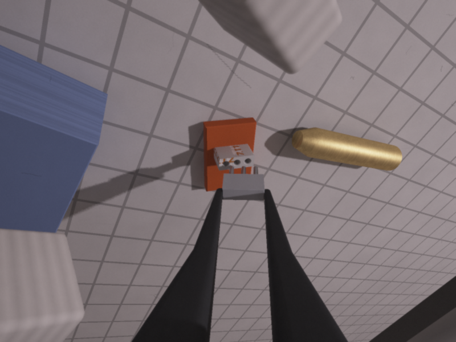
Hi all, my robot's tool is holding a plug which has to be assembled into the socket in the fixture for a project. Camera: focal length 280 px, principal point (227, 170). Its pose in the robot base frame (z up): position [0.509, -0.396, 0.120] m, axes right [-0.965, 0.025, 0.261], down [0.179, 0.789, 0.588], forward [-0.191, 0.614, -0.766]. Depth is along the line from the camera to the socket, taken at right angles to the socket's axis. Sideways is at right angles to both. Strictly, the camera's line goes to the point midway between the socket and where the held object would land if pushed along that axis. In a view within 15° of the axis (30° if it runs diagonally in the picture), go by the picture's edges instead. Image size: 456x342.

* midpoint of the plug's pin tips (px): (243, 167)
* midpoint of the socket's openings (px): (236, 162)
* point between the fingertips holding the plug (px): (243, 191)
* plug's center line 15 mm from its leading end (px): (243, 182)
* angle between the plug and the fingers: 0°
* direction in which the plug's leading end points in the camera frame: [0.05, -0.62, 0.78]
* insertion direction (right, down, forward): [-0.26, -0.59, 0.77]
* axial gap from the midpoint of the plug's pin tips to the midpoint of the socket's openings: 0.91 cm
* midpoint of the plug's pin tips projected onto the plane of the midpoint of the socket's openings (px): (239, 160)
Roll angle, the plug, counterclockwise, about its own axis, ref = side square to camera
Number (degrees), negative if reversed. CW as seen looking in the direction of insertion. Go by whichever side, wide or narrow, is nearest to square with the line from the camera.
0
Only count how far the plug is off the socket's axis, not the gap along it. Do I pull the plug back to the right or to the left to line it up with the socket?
left
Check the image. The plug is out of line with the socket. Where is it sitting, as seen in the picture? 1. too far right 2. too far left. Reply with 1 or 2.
1
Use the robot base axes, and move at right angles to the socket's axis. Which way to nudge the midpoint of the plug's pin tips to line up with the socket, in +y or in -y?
+y
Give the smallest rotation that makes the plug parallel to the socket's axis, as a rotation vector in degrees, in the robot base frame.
[0, -18, 0]
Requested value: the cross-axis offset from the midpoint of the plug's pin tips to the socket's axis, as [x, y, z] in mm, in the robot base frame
[2.1, 1.7, 0.0]
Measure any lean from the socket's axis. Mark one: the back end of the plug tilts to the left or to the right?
left
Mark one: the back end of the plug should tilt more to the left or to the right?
right
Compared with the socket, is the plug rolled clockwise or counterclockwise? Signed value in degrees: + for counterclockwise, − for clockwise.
4
